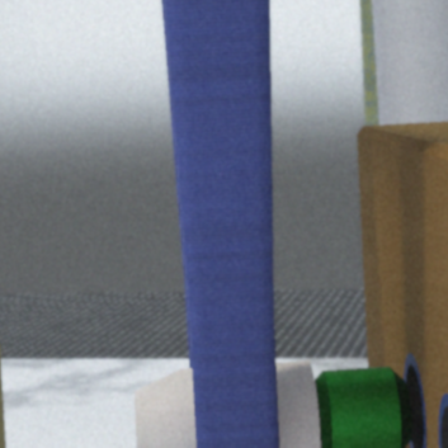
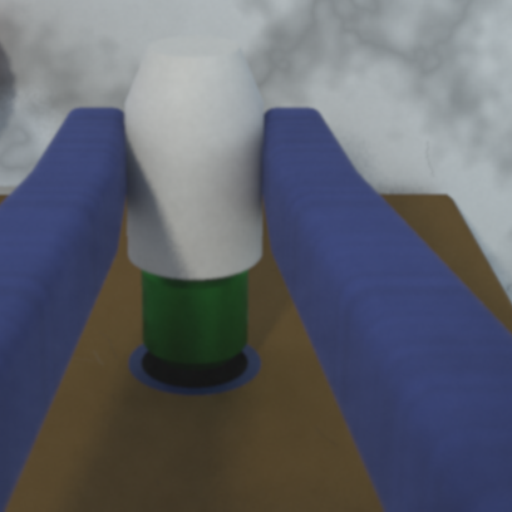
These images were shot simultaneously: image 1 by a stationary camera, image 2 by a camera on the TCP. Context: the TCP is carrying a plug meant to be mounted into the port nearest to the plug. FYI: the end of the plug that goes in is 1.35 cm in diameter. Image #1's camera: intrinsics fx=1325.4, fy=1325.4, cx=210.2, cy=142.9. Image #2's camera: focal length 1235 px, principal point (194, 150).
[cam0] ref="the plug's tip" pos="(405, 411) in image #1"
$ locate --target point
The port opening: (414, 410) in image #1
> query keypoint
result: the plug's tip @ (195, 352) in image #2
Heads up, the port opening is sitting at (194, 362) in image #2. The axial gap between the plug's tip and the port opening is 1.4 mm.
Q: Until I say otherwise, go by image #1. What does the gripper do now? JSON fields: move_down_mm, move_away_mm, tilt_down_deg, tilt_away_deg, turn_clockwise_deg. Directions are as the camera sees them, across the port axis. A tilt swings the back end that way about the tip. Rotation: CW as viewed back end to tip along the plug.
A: {"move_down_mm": 0.0, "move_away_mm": -0.1, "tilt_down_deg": 0, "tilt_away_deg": 0, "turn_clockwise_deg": 0}
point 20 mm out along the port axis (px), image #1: (281, 419)
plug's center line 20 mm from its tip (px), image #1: (272, 419)
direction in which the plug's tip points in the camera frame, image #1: [1.00, -0.06, 0.04]
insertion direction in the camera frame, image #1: [1.00, -0.06, 0.04]
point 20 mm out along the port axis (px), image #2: (194, 216)
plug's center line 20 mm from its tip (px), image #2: (194, 206)
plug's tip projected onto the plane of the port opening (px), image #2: (195, 362)
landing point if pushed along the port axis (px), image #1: (414, 410)
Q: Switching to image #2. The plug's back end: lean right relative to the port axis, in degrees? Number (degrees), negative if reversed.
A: -0.2
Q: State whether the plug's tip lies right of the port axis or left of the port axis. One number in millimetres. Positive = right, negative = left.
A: 0.1
